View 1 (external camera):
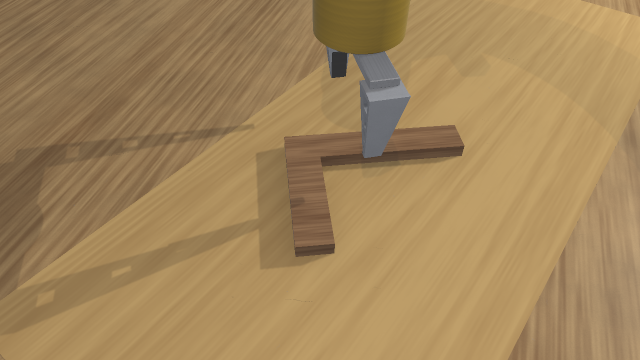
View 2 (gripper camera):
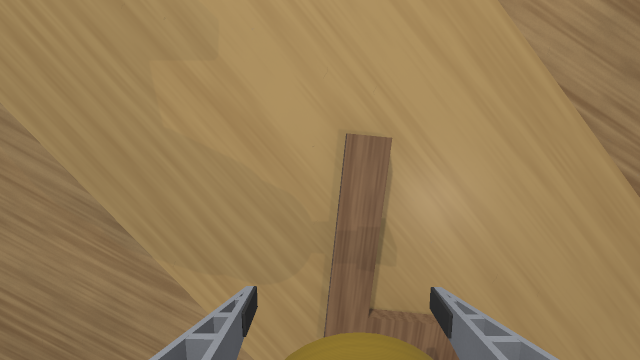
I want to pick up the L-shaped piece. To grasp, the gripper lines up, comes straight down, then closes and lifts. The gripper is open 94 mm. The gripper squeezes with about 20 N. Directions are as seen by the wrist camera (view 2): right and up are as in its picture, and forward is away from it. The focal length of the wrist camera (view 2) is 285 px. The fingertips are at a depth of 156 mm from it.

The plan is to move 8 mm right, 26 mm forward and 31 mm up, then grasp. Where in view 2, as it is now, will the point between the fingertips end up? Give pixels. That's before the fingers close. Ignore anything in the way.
(351, 231)

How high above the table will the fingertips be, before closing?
7 mm

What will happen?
It's held firmly, and lifts cleanly.

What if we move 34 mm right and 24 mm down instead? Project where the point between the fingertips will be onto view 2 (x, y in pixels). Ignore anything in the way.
(404, 341)

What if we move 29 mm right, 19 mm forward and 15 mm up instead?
(387, 259)
